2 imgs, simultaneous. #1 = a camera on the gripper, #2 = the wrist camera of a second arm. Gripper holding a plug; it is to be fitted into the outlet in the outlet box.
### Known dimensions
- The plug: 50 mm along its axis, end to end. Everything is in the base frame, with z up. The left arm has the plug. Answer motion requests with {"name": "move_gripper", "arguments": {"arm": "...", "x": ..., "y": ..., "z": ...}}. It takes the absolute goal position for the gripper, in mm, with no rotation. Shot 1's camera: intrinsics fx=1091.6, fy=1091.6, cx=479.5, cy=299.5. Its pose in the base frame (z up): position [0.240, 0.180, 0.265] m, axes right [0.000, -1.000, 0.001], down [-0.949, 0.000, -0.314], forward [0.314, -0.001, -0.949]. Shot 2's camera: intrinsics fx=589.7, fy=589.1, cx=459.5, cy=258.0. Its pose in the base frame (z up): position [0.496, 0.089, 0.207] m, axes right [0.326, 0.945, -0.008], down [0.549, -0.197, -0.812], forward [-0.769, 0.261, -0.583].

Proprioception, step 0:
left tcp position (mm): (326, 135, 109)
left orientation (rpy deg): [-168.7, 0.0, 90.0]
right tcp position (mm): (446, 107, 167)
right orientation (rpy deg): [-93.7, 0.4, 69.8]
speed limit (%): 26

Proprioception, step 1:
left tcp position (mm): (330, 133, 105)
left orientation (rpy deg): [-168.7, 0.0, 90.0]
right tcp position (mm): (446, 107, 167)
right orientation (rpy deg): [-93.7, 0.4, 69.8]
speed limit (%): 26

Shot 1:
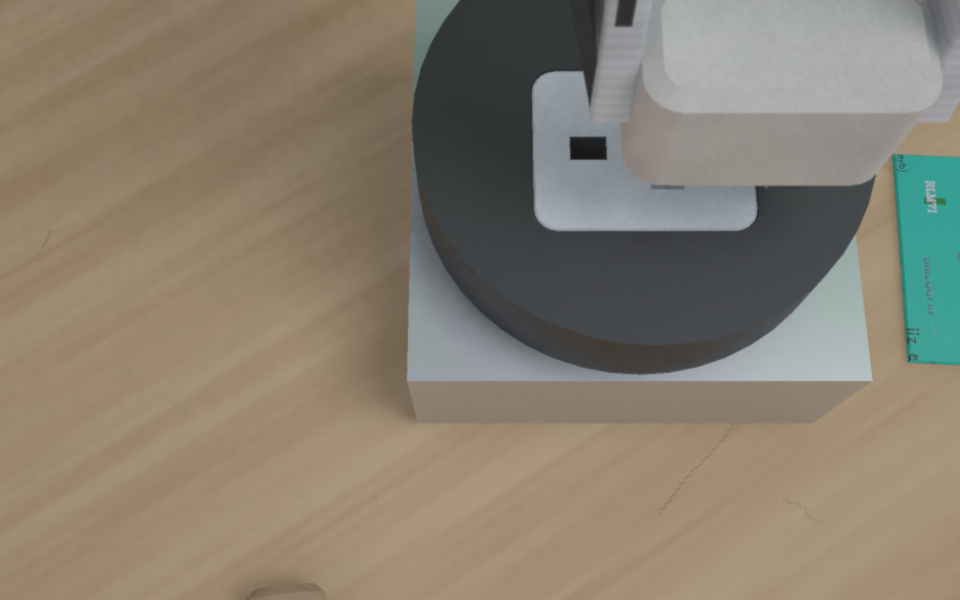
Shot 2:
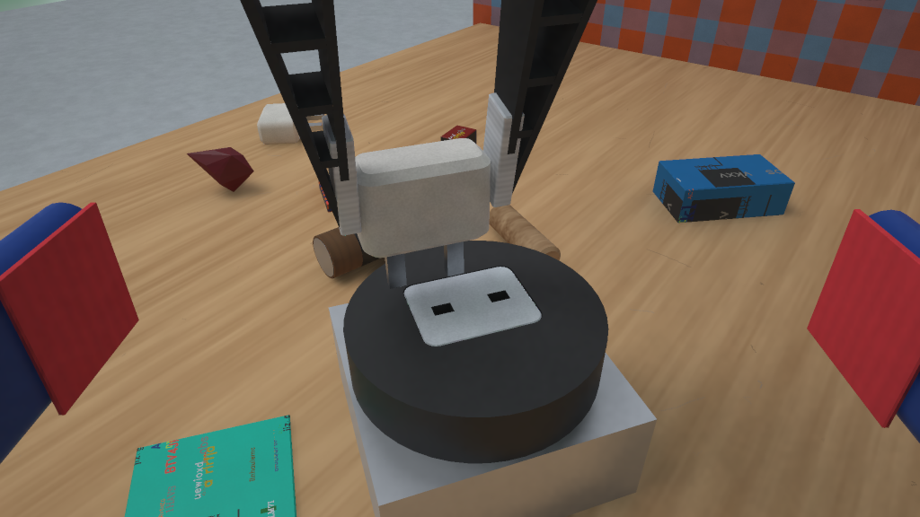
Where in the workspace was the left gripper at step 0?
(326, 135, 109)

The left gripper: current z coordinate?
105

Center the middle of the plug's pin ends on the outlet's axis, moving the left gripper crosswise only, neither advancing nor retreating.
{"name": "move_gripper", "arguments": {"arm": "left", "x": 341, "y": 147, "z": 105}}

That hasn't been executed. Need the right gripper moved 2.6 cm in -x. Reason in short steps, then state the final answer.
Now at (446, 107, 167)
Move by (-26, 0, 0)
x: 446 - 26 = 420
y: 107 + 0 = 107
z: 167 + 0 = 167
Answer: {"name": "move_gripper", "arguments": {"arm": "right", "x": 420, "y": 107, "z": 167}}
